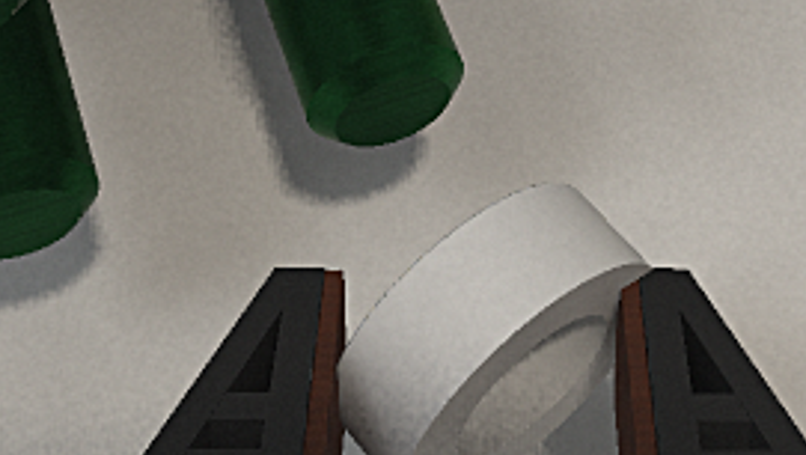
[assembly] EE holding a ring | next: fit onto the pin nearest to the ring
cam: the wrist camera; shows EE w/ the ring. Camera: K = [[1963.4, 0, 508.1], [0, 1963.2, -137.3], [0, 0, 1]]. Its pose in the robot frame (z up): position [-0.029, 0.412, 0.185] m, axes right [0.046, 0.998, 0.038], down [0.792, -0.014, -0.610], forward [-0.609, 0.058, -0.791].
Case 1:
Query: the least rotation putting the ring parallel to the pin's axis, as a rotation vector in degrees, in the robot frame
[0, 1, -19]

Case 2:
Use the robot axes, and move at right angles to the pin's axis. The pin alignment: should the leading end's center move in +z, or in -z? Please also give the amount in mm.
-z, 3 mm

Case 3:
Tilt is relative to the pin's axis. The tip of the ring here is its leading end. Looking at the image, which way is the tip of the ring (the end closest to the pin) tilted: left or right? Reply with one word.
left

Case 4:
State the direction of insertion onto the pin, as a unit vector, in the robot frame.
[-0.95, -0.31, 0.00]

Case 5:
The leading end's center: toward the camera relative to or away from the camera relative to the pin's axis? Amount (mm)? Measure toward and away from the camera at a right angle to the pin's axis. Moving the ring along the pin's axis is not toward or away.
toward, 3 mm

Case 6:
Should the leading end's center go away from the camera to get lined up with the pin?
yes

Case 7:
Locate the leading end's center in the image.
(458, 301)

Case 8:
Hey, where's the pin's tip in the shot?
(393, 111)

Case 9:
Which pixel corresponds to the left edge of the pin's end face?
(336, 134)

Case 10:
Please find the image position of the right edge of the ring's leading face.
(580, 197)

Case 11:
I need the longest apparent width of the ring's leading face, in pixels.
330 px

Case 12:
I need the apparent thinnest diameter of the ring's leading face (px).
112 px

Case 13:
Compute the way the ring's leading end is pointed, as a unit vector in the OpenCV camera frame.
[-0.64, -0.61, 0.47]

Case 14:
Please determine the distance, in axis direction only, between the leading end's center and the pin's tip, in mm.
20 mm

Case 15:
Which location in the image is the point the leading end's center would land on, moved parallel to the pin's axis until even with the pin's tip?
(380, 98)

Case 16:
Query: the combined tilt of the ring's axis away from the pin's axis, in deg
19°
